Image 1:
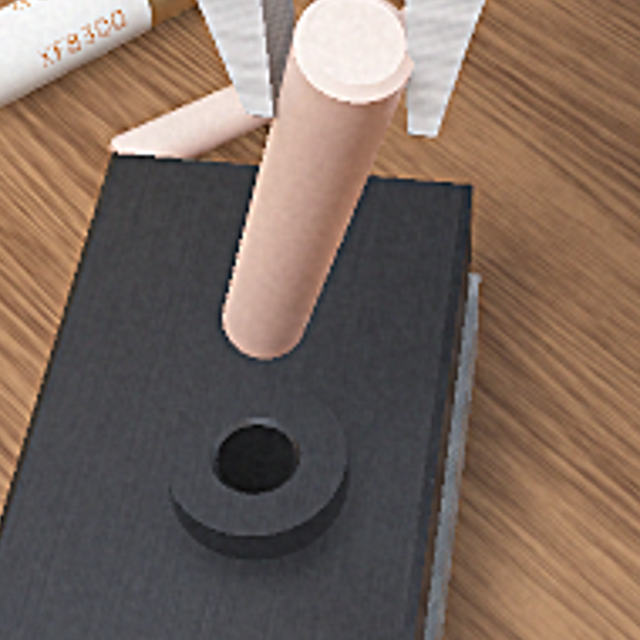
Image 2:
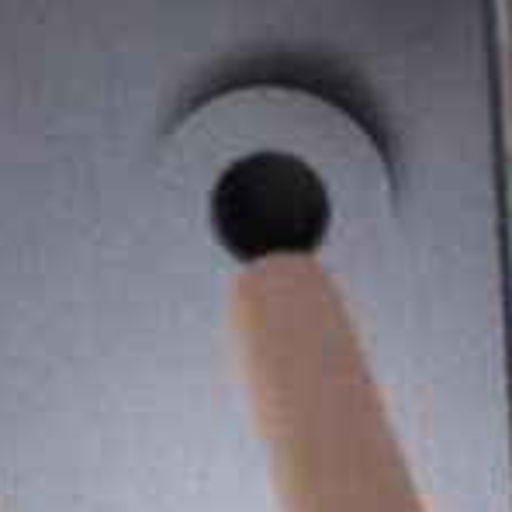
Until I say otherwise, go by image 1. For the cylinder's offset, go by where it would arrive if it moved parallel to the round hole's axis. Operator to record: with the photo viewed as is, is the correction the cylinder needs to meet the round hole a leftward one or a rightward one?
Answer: Leftward
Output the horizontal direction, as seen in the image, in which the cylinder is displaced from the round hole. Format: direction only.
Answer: right
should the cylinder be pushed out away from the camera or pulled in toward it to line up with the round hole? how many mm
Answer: pushed out away from the camera, 2.4 mm
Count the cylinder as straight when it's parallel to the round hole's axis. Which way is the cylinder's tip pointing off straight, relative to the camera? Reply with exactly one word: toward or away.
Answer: away
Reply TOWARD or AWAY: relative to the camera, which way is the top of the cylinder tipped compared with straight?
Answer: TOWARD
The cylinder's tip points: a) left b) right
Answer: a
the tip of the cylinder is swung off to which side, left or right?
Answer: left
